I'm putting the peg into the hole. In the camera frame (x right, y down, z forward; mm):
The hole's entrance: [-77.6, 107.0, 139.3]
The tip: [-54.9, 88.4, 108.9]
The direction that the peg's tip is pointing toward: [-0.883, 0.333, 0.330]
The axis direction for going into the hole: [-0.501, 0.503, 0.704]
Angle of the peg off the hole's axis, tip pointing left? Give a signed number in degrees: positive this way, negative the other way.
32

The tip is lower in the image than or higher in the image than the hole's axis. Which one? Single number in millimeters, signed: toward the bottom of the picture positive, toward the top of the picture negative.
3

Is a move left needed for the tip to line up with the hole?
yes
